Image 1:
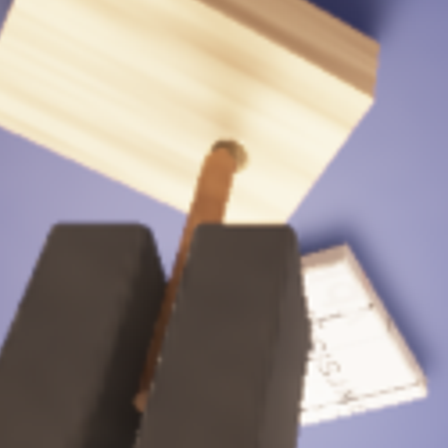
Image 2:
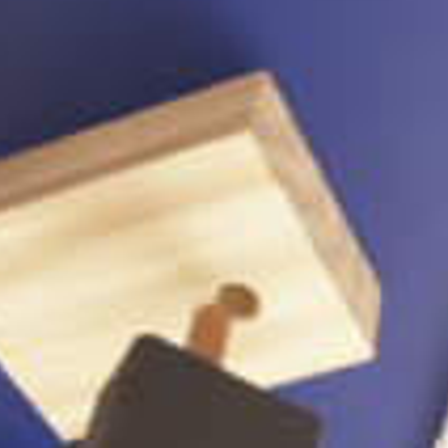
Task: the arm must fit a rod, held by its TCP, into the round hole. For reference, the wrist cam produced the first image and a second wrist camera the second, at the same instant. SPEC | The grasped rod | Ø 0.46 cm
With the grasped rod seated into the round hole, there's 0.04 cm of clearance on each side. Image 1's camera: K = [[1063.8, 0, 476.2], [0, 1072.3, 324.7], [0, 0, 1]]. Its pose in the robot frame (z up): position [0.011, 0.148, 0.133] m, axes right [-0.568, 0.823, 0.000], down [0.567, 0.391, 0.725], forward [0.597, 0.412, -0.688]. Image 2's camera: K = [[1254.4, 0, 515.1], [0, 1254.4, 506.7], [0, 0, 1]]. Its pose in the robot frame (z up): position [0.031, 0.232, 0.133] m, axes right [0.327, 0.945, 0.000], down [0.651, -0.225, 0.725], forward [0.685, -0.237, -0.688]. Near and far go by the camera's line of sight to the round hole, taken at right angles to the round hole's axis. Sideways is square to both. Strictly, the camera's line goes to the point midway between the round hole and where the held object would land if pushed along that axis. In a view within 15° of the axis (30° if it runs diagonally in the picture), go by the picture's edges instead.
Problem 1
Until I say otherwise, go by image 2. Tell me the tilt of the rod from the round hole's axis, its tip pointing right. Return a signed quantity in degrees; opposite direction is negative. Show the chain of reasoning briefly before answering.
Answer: Tip at (216, 305)
10 mm back along its center line: (202, 360)
If it were straight, that would be at (202, 360)
The difference has a component of 0.0 px right
At about 9.37 px/mm, that's 0.0 / 9.37 = 0.0 mm
Its rear end leans asin(0.0 / 10) = 0° that way
Answer: 0
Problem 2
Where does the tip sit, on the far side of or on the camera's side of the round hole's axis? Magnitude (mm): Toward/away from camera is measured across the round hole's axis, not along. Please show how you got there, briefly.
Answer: Image 2: tip at (216, 305), round hole at (236, 303)
Image 1: tip at (223, 152), round hole at (228, 156)
Let g be the gap along the axis, d the offset away from image 2's camera, and s the offset to the right in image 2
s ≈ -2.1 mm
In image 2 it looks 0.8 mm out along the axis: 0.63 g + 0.78 d + 0.01 s = 0.8
In image 1 it looks -0.8 mm across the axis (right is positive): -0.8 d + 0.59 s = -0.8
Solving: g = 2.0 mm, d = -0.5 mm
Answer: Camera's side, 0.5 mm
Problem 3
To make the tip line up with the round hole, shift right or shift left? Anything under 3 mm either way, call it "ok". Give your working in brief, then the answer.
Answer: Tip at (216, 305), round hole at (236, 303)
Gap along the axis ≈ 2.0 mm
Pushed straight in, it lands at (219, 294)
Its miss has a component of 18.3 px left
Scale that way ≈ 8.8 px/mm
Offset = 18.3 / 8.8 = 2.1 mm
Answer: ok
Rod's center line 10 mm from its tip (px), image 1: (210, 199)
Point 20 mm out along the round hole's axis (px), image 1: (203, 254)
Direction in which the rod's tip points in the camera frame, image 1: [0.00, -0.73, 0.69]
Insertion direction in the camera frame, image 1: [0.00, -0.73, 0.69]
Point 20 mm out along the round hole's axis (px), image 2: (207, 418)
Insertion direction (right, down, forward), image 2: [0.00, -0.73, 0.69]
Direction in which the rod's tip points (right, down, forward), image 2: [0.00, -0.73, 0.69]
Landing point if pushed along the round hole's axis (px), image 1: (225, 143)
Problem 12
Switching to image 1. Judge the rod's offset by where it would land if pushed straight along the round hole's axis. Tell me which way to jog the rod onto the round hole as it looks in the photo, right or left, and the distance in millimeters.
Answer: Right, 0.8 millimeters
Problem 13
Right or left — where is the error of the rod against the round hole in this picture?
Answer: Left
